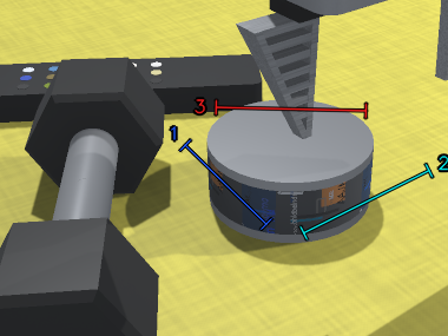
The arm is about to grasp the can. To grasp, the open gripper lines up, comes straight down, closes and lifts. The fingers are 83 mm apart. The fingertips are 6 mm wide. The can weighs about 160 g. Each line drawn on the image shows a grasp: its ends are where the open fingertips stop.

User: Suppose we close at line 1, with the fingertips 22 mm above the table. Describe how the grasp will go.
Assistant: It slips out as the fingers close.
